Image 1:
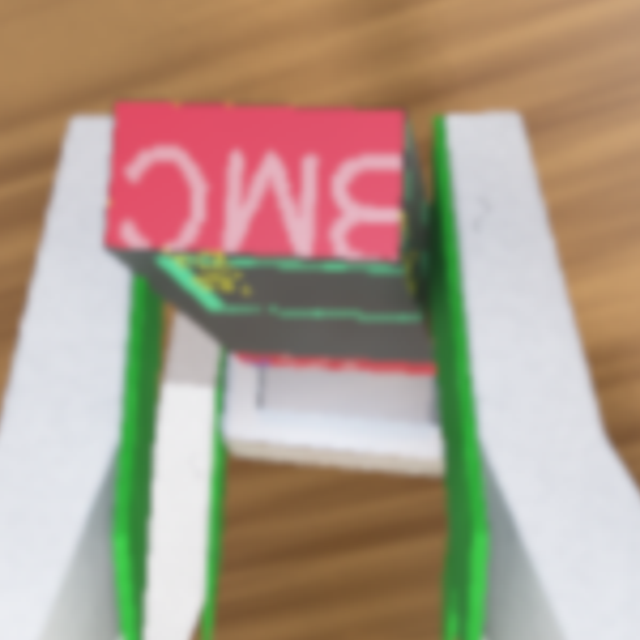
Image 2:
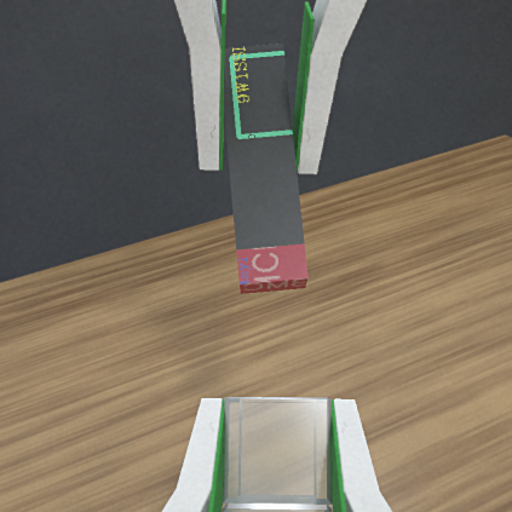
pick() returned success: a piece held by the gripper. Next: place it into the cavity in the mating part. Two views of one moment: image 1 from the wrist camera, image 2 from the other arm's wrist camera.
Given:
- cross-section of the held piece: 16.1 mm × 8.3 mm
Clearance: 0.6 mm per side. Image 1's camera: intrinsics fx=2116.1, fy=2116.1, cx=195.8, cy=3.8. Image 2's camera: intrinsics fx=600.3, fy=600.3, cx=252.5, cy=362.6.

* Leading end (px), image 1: [345, 319]
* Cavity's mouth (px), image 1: [351, 366]
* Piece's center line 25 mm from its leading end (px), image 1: [316, 274]
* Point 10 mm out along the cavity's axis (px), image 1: [353, 356]
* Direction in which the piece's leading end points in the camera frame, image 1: [0.15, 0.27, 0.95]
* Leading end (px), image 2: [273, 286]
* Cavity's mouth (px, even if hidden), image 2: [277, 400]
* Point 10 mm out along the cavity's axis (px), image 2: [278, 357]
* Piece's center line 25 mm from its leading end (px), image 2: [263, 188]
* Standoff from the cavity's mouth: 27 mm
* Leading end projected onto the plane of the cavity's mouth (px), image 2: [272, 400]
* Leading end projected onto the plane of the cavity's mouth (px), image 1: [339, 353]
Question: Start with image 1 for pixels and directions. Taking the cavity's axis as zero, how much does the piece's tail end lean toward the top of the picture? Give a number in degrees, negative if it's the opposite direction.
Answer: 1
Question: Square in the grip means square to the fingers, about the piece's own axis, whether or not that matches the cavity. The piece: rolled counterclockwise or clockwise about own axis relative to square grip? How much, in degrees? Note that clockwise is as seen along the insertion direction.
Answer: 4° clockwise
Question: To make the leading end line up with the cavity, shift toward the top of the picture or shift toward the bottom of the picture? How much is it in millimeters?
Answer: 1 mm down
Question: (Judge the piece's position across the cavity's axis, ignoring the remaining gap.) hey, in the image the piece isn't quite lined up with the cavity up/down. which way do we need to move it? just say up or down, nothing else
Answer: down
